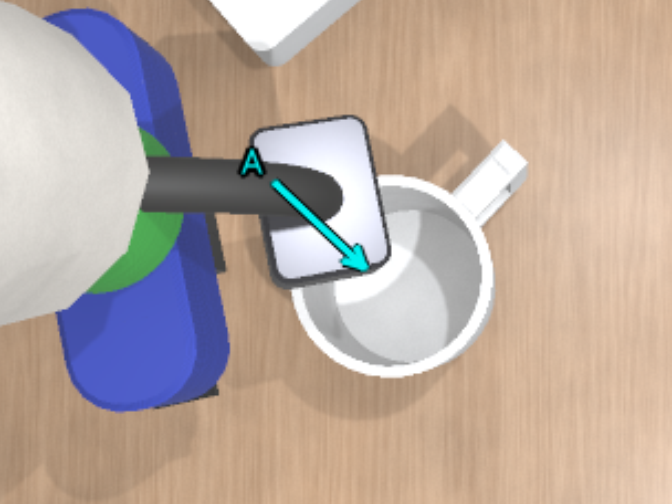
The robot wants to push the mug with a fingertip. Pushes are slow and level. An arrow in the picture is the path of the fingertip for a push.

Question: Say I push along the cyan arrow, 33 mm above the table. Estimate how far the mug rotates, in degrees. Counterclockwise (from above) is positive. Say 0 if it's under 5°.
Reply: 39
